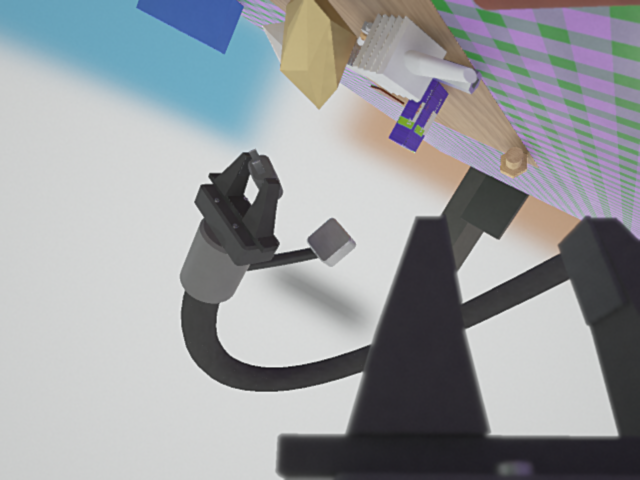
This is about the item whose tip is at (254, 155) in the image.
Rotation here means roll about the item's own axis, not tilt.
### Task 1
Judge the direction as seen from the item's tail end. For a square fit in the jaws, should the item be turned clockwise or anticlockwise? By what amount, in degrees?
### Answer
clockwise, 16°

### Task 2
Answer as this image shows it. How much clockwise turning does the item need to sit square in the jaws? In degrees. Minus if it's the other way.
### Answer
-16
